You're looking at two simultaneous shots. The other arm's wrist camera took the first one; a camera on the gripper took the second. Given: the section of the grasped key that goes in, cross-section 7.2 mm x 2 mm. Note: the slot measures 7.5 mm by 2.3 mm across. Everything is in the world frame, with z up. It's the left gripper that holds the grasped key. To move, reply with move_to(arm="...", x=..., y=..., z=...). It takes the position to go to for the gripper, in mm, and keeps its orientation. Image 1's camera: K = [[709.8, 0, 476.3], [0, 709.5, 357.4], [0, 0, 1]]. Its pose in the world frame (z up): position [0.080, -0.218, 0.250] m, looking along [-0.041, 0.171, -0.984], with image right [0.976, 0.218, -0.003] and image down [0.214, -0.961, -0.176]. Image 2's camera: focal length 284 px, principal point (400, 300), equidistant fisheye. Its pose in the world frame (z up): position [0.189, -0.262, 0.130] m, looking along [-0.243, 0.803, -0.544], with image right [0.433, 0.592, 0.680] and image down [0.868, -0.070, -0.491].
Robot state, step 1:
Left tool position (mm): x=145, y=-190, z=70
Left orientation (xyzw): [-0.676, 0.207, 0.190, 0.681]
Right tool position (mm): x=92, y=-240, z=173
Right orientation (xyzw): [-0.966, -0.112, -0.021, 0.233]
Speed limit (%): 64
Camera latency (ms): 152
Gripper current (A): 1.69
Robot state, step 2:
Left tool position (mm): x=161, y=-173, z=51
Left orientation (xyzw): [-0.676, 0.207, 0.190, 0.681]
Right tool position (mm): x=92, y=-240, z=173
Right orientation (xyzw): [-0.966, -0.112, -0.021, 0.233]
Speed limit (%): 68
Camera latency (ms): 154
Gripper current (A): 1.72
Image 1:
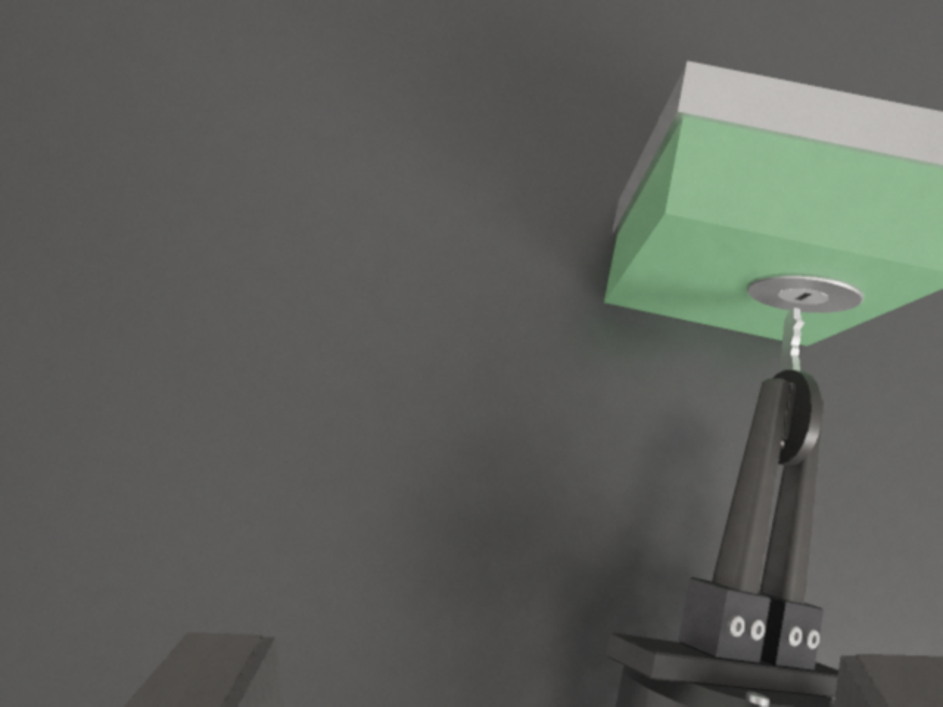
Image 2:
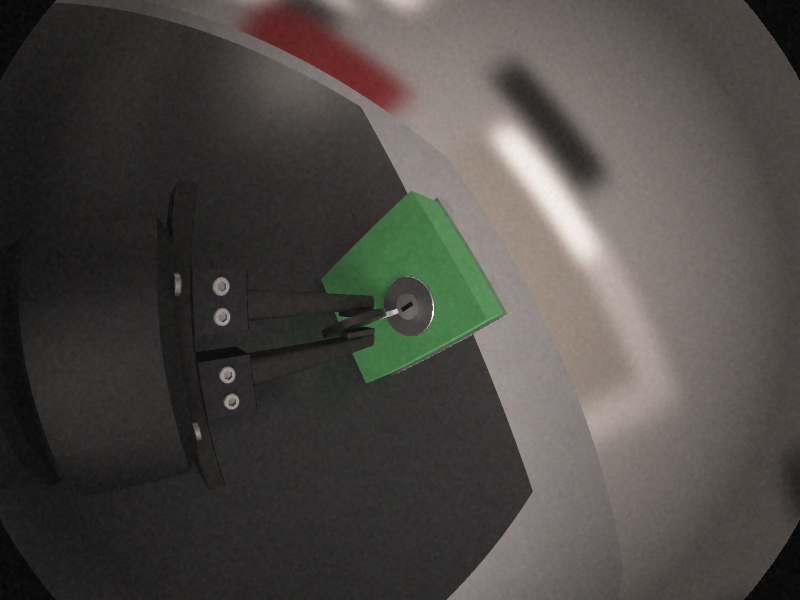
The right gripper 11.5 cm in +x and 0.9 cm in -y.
move_to(arm="right", x=207, y=-249, z=173)
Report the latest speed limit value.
68%
